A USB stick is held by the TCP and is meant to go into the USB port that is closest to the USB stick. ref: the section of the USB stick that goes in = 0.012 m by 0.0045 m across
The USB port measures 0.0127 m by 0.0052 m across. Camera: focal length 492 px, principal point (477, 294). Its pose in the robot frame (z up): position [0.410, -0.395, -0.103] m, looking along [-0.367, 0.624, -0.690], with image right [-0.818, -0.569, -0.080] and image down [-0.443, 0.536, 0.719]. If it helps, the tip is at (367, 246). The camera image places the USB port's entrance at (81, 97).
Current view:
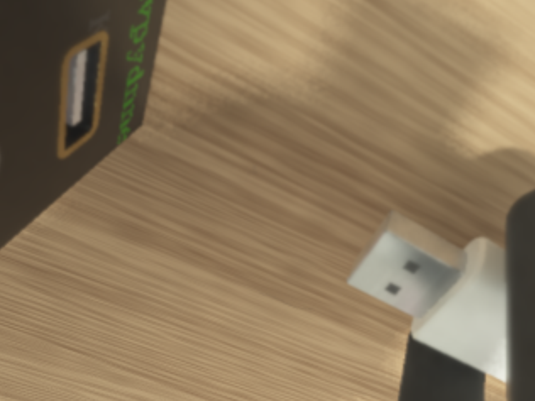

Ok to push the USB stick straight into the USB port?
Yes. It's lined up and straight, so slide it straight in.
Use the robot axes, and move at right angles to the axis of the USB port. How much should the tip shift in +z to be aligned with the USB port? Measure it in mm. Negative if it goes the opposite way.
0
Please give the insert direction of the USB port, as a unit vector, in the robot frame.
[1.00, 0.00, 0.00]
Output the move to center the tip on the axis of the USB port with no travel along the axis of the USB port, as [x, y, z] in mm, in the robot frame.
[0.0, 0.0, 0.4]
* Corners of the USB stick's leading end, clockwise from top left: (392, 208), (384, 229), (345, 283), (353, 261)
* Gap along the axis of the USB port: 34 mm
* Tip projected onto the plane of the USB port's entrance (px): (84, 96)
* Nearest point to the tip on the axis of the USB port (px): (367, 248)
